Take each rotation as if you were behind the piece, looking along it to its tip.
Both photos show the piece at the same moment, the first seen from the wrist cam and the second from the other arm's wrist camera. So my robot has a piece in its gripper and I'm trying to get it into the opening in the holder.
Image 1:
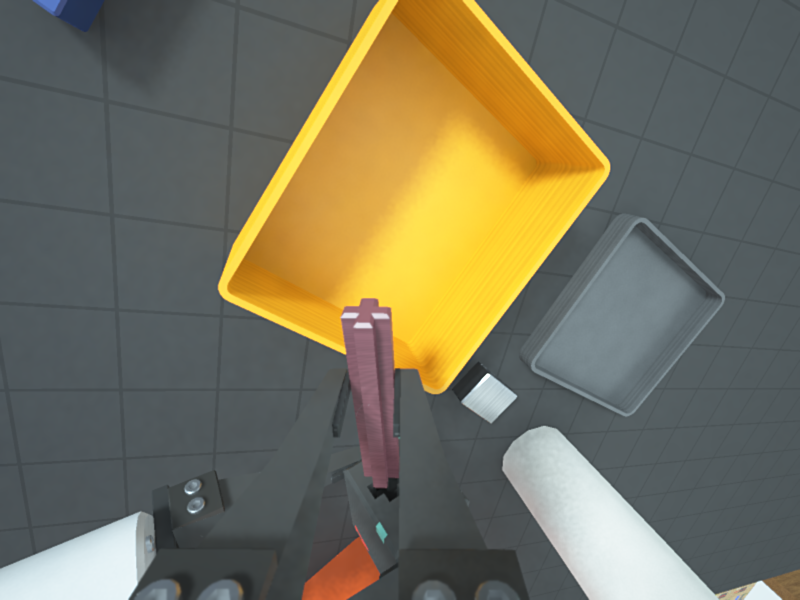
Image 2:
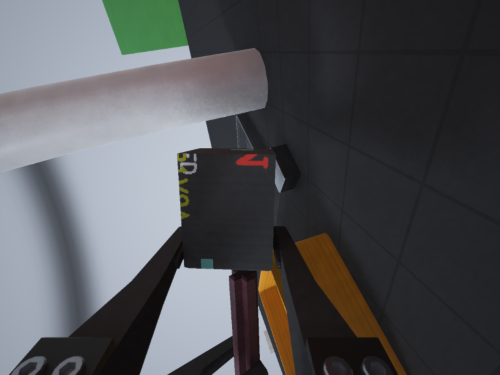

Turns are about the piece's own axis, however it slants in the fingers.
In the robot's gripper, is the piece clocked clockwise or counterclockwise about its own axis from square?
Clockwise
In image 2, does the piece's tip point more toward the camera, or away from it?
Toward
